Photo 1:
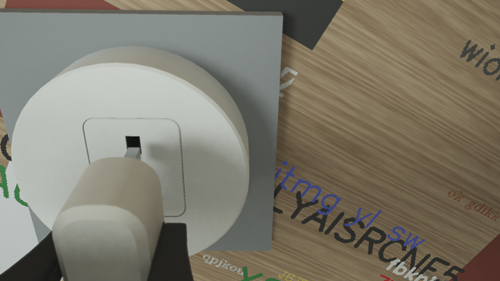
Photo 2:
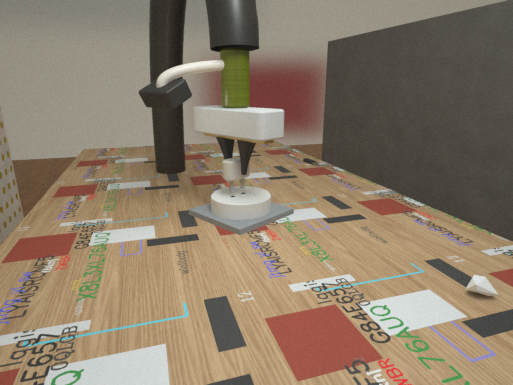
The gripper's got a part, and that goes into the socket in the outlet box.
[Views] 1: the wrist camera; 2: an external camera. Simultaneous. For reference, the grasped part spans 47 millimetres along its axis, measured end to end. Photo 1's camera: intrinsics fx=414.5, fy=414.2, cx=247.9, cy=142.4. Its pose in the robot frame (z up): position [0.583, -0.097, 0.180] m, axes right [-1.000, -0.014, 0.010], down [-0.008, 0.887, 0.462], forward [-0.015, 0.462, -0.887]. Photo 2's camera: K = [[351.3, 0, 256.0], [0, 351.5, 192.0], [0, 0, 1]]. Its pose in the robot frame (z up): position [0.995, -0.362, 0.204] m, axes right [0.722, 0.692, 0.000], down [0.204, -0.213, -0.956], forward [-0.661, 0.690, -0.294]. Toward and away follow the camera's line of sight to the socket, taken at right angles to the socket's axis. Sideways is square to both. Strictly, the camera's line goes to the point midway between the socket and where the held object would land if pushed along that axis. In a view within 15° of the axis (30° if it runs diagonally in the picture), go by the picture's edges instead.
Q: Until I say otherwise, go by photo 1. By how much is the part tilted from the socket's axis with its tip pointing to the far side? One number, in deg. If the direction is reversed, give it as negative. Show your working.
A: If it were straight, the part would be seen about 35° from end-on
It's seen about 34° from end-on
Its back end leans 35 - 34 = 1° to the near side, so its tip points to the far side
So: +1
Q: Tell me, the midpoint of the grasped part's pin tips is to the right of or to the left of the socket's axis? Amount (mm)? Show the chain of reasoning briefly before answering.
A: Tip at (138, 181), socket at (136, 170)
Gap along the axis ≈ 7.0 mm
Pushed straight in, it lands at (142, 171)
Its miss has a component of 5.5 px right
Scale that way ≈ 2.69 px/mm
Offset = 5.5 / 2.69 = 2.0 mm
So: right, 2.0 mm
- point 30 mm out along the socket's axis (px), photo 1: (115, 220)
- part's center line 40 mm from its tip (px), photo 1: (111, 258)
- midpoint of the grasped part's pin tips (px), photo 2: (237, 189)
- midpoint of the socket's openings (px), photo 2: (238, 194)
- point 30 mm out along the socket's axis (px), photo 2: (238, 175)
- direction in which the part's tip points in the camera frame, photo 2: [0.03, 0.96, 0.27]
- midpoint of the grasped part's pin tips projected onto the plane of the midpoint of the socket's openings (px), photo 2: (237, 194)
